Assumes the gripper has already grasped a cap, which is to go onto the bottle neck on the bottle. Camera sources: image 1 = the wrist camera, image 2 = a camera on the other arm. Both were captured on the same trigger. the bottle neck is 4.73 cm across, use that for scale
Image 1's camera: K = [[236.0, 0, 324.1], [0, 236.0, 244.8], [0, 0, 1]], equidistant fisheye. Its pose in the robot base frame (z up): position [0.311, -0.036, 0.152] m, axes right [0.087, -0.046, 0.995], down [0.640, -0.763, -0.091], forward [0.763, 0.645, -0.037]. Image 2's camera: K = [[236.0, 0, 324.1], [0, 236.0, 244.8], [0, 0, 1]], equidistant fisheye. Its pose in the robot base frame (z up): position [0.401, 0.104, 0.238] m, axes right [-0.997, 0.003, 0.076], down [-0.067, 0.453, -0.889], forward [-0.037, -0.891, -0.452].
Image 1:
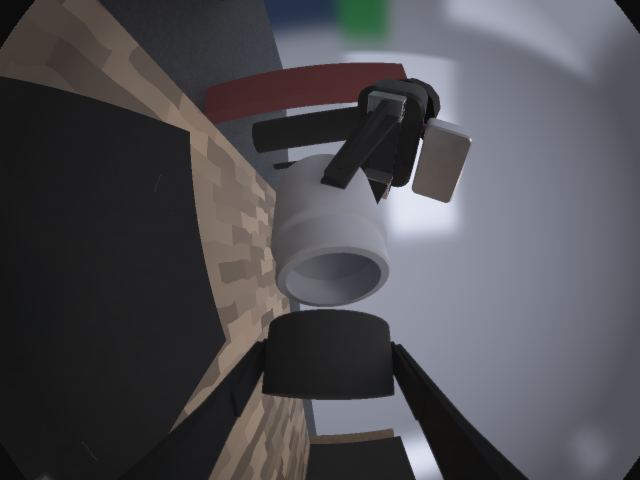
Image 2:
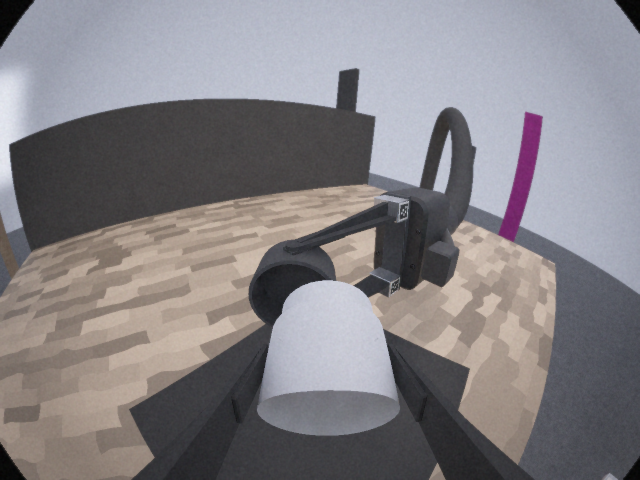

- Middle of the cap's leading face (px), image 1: (329, 332)
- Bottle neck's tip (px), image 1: (334, 282)
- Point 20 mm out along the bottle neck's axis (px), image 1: (339, 329)
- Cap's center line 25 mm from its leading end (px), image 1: (328, 387)
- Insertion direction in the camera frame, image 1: [-0.08, -0.76, 0.65]
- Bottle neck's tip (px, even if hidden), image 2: (327, 314)
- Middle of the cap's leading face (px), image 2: (292, 301)
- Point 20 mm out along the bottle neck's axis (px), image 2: (327, 290)
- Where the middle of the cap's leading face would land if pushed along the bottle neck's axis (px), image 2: (289, 318)
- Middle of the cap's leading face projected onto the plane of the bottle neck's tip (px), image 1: (326, 305)
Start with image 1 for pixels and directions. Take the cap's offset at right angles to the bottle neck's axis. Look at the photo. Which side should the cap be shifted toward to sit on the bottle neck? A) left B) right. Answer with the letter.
B
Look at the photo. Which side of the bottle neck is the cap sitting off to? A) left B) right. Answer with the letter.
A
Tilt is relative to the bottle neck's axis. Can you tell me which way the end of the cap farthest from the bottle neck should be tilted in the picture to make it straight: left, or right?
Right
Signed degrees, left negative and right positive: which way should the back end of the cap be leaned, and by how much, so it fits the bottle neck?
+6°
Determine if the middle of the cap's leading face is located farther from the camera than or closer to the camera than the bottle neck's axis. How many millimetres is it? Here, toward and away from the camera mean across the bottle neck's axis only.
Farther, 20.0 mm
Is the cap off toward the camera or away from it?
away
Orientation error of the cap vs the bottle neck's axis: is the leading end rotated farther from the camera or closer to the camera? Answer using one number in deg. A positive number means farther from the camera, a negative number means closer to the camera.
-1
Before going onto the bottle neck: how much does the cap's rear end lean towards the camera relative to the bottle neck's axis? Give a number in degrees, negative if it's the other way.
-1
